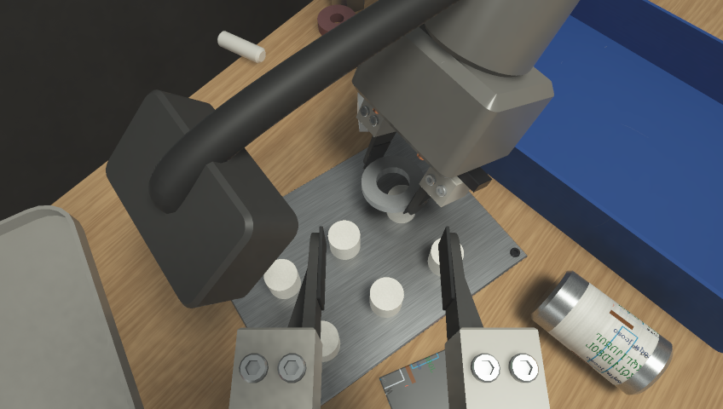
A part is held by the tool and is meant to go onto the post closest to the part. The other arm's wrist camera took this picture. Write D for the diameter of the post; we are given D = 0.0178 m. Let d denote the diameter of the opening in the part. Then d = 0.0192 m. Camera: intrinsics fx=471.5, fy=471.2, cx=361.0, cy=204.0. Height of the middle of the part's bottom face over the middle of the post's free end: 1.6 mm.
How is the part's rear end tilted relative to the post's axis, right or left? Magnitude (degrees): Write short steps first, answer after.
Bottom at (392, 186)
10 mm back along its center line: (393, 176)
If it were straight, that would be at (393, 177)
The difference has a component of 0.8 px left
At about 1.78 px/mm, that's 0.8 / 1.78 = 0.4 mm
Its rear end leans asin(0.4 / 10) = 2° that way, so its bottom points right
Answer: left, 2 degrees
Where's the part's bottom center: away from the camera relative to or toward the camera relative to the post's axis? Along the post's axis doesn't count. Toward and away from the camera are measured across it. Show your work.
Bottom at (392, 186), post at (402, 198)
Gap along the axis ≈ 1.6 mm
Pushed straight on, it lands at (392, 187)
Its miss has a component of 9.2 px away from the camera
Scale that way ≈ 1.51 px/mm
Offset = 9.2 / 1.51 = 6.1 mm
Answer: away
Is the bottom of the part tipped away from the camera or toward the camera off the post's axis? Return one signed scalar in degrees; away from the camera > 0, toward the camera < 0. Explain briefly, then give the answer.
If it were straight, the part would be seen about 30° from end-on
It's seen about 34° from end-on
Its rear end leans 34 - 30 = 4° away from the camera, so its bottom points toward the camera
Answer: -4
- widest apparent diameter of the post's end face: 31 px
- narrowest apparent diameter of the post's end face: 27 px
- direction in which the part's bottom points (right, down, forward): [0.05, 0.52, 0.85]
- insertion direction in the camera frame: [0.01, 0.46, 0.89]
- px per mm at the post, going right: 1.7
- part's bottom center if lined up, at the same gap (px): (402, 196)
